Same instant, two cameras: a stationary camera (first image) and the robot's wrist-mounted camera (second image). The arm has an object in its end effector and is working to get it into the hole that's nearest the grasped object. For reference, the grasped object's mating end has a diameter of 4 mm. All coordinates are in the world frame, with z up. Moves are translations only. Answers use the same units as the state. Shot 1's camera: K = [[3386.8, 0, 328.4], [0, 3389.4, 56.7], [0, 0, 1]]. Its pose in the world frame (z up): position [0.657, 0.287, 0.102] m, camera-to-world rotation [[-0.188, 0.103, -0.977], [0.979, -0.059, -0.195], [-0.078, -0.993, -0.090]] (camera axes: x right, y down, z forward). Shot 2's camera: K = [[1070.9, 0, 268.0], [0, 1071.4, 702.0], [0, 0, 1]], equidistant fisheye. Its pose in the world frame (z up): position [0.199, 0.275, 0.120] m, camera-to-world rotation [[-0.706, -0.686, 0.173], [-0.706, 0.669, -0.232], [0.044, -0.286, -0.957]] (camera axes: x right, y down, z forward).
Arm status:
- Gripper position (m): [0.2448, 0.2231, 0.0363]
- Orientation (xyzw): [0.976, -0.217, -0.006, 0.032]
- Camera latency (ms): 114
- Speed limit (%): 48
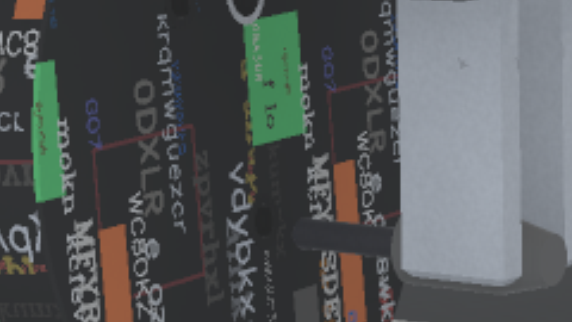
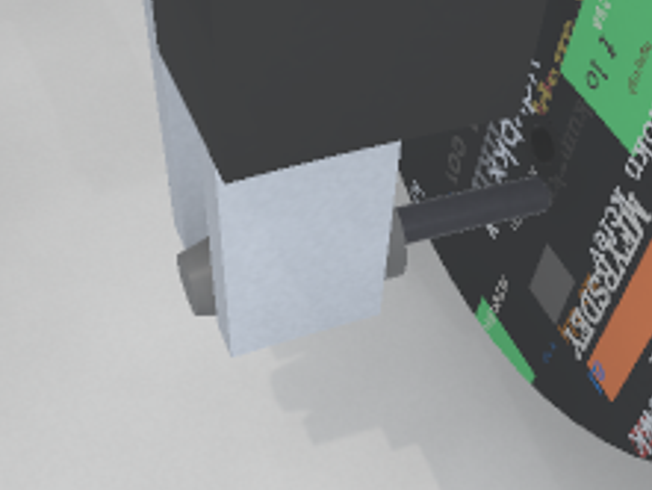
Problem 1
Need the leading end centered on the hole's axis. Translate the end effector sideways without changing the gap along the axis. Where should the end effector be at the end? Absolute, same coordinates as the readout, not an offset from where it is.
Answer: [0.2492, 0.2215, 0.0385]
